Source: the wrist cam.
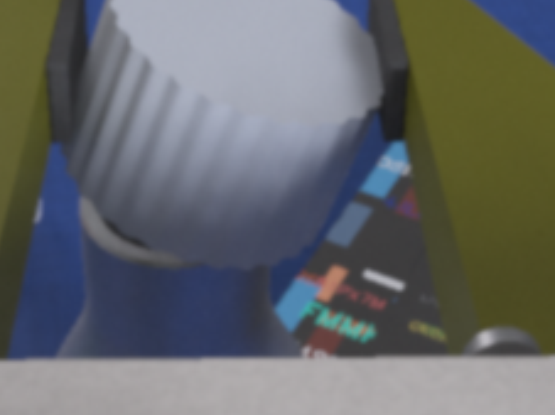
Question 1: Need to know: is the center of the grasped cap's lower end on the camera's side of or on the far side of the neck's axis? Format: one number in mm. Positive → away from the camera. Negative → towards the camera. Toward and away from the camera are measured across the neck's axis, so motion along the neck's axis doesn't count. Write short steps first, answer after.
Leading end at [194, 170], neck at [175, 198]
Gap along the axis ≈ 11.1 mm
Pushed straight on, it lands at [195, 243]
Its miss has a component of 46.0 px towards the camera
Scale that way ≈ 5.6 px/mm
Offset = 46.0 / 5.6 = 8.2 mm
Answer: -8.2
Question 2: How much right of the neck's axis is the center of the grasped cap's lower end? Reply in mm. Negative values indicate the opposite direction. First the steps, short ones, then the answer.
Leading end at [194, 170], neck at [175, 198]
Gap along the axis ≈ 11.1 mm
Pushed straight on, it lands at [195, 243]
Its miss has a component of 18.8 px right
Scale that way ≈ 8.37 px/mm
Offset = 18.8 / 8.37 = 2.2 mm
Answer: 2.2
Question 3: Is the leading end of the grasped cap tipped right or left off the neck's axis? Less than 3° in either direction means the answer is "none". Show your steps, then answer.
Leading end at [194, 170]
10 mm back along its center line: [223, 101]
If it were straight, that would be at [193, 98]
The difference has a component of 29.2 px right
At about 9.2 px/mm, that's 29.2 / 9.2 = 3.2 mm
Its tail end leans asin(3.2 / 10) = 19° that way, so its leading end points left
Answer: Left
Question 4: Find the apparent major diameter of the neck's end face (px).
185
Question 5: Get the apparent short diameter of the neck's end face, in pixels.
121
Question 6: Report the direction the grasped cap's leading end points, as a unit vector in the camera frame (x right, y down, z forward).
[-0.33, 0.81, 0.49]
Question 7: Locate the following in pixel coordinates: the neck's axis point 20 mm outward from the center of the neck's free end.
[173, 63]
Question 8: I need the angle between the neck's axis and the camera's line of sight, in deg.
49
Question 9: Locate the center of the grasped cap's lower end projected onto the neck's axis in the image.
[174, 125]
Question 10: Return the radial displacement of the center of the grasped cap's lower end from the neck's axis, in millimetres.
8.5
